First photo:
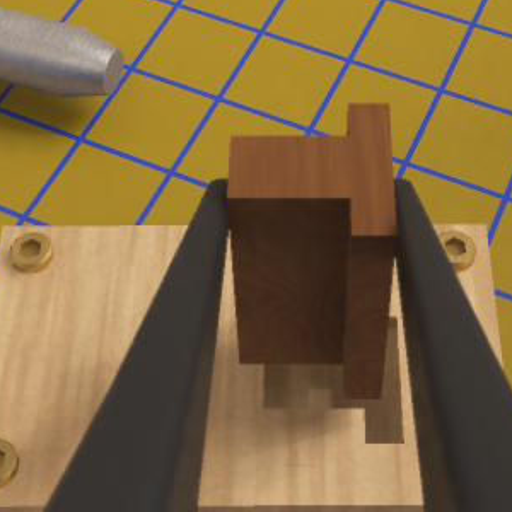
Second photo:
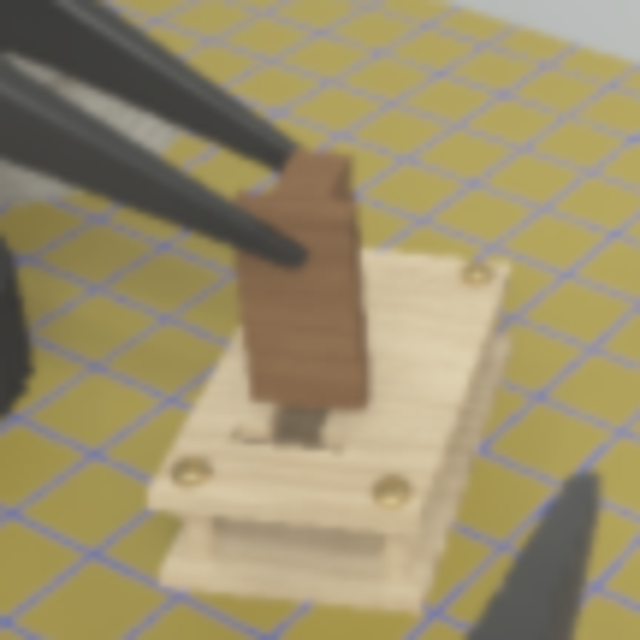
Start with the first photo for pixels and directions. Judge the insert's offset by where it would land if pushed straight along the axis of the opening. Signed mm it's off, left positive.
3.2 mm
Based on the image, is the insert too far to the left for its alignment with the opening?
Yes
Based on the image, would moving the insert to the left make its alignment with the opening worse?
Yes
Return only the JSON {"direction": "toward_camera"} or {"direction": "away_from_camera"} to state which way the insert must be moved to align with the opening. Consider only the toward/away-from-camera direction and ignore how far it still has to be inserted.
{"direction": "toward_camera"}
